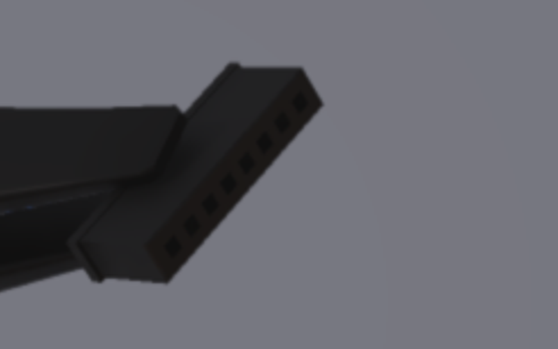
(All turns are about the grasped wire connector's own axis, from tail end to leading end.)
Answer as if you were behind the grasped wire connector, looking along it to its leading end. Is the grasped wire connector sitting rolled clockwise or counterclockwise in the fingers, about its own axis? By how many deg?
counterclockwise, 11 deg
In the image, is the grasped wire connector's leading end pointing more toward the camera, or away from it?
toward
